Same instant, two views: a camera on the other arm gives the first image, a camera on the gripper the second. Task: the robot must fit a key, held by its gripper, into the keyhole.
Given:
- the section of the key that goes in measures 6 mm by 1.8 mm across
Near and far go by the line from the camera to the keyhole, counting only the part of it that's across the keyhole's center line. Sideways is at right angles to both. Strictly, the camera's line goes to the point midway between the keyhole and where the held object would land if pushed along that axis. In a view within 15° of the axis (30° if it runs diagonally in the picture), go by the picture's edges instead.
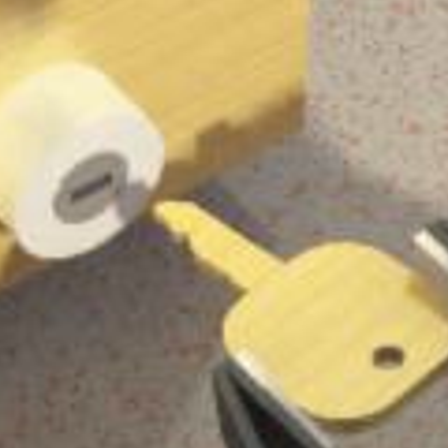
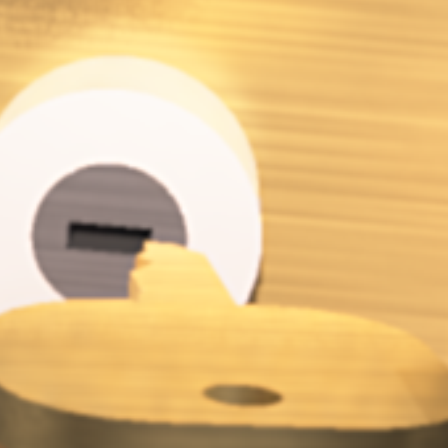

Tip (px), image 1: [159, 210]
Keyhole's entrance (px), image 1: [90, 188]
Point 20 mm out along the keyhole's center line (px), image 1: [179, 283]
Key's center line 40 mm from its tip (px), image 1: [390, 367]
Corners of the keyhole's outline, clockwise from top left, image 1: [69, 193], [111, 171], [111, 183], [70, 204]
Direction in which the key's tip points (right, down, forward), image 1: [-0.68, -0.44, 0.58]
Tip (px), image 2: [156, 255]
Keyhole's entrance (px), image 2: [109, 238]
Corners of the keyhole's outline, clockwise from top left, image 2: [68, 220], [152, 228], [150, 256], [66, 248]
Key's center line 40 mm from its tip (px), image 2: [241, 425]
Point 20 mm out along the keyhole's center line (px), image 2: [90, 332]
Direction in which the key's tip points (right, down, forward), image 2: [-0.14, -0.13, 0.98]
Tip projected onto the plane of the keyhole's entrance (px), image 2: [161, 212]
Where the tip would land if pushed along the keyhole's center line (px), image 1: [114, 162]

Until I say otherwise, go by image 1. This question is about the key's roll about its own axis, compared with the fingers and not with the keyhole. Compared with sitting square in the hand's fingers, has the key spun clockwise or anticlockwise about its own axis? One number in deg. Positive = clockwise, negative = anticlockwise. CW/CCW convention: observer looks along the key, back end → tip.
4

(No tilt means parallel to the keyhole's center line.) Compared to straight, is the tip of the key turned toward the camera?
No

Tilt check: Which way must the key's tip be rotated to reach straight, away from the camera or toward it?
The tip must be rotated 3° toward the camera.

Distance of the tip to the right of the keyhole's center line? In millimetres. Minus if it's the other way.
4.4

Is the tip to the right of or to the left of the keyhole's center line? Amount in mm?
Right, 4.4 mm

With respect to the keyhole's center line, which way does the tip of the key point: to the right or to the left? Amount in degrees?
Left, 10°

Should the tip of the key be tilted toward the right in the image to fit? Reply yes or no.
yes

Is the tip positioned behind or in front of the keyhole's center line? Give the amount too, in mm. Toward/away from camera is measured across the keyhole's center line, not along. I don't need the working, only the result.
In front, 0.6 mm

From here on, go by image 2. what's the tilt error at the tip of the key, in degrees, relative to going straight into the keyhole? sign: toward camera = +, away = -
-8°

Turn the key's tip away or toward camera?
toward
